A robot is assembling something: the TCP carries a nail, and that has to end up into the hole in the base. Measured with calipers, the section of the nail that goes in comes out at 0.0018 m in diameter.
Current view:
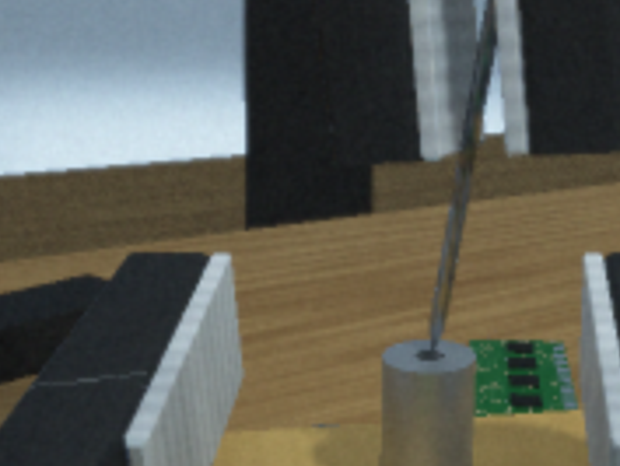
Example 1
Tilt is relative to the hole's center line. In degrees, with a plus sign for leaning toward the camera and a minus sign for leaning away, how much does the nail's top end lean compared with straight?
+6°
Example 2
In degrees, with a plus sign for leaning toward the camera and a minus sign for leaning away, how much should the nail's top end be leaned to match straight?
-6°
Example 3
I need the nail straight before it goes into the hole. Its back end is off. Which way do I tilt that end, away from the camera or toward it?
Away from the camera.
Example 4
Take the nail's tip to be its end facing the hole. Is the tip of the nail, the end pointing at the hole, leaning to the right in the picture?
No
